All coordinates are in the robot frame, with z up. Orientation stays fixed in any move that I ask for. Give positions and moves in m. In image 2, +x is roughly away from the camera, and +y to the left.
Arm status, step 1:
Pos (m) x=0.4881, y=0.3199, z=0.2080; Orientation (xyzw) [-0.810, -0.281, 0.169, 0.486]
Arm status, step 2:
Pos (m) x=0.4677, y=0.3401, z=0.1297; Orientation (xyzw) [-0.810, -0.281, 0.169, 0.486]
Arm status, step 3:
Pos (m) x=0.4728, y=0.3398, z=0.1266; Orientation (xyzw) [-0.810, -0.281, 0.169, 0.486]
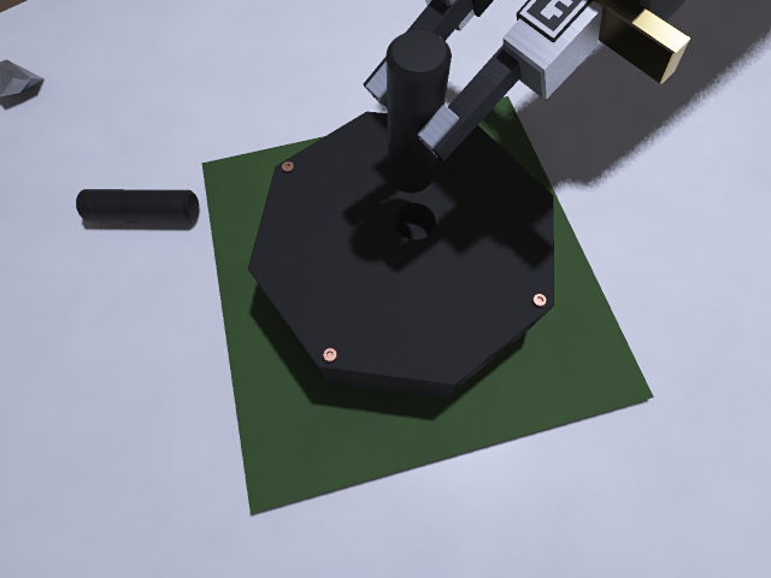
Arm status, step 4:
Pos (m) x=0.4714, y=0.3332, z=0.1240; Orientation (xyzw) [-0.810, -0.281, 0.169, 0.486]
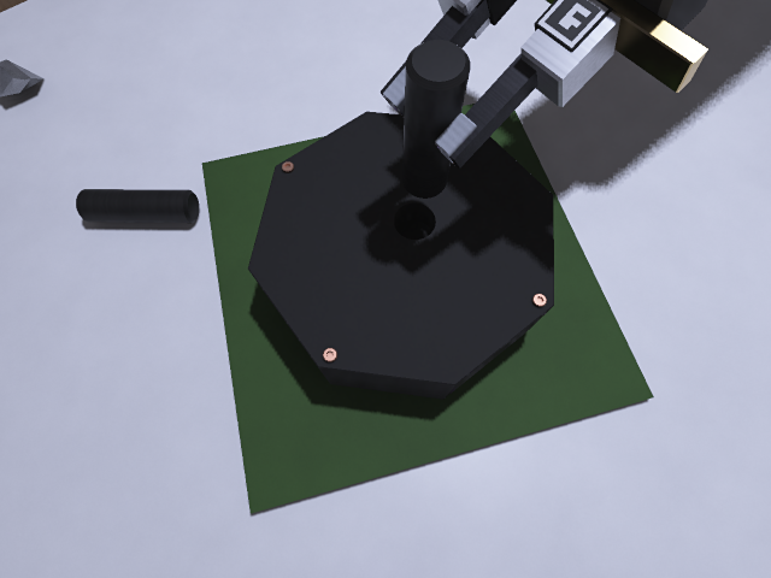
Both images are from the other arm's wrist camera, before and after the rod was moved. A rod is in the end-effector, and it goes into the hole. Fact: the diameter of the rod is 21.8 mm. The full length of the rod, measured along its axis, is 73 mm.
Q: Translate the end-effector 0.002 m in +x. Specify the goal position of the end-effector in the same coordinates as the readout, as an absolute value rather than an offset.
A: x=0.4734, y=0.3332, z=0.1240
